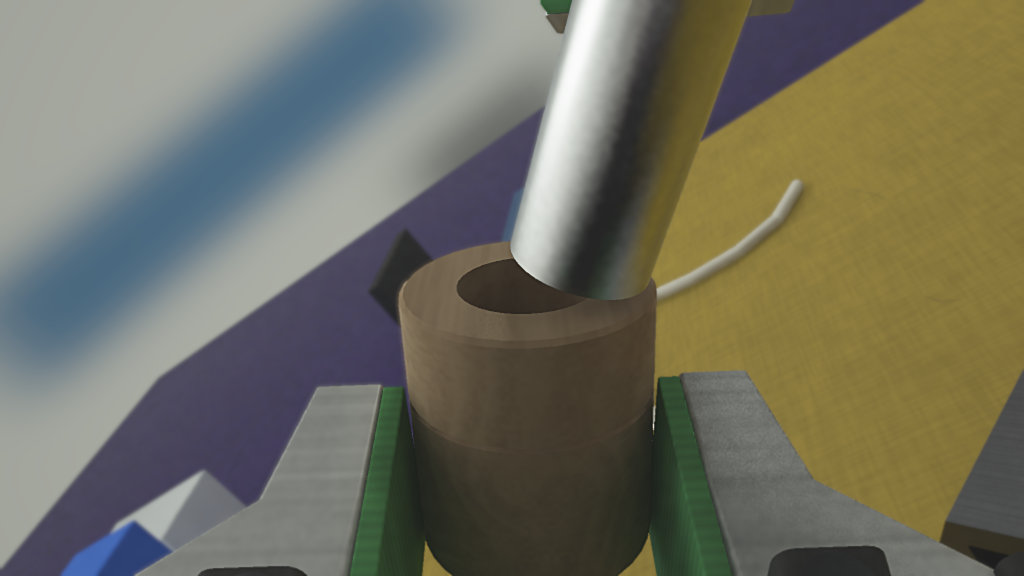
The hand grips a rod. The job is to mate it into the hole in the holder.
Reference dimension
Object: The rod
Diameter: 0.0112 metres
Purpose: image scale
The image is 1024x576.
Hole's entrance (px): (526, 283)
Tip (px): (580, 259)
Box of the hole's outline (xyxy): [456, 257, 597, 314]
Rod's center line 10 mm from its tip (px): (616, 140)
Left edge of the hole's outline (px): (456, 285)
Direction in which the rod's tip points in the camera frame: [-0.22, 0.83, 0.51]
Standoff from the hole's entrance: 2.7 mm
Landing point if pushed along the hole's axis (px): (580, 290)
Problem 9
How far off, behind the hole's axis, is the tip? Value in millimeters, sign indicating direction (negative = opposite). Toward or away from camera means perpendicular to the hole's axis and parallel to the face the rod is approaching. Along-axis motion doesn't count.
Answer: -1.8
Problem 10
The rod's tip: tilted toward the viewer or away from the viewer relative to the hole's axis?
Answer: Away
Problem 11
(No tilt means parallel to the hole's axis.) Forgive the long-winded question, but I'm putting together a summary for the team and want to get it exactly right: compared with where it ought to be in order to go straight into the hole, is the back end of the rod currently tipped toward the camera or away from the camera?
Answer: Toward
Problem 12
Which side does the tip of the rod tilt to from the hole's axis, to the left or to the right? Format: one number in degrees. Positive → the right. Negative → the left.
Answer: -15
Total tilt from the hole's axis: 17 deg
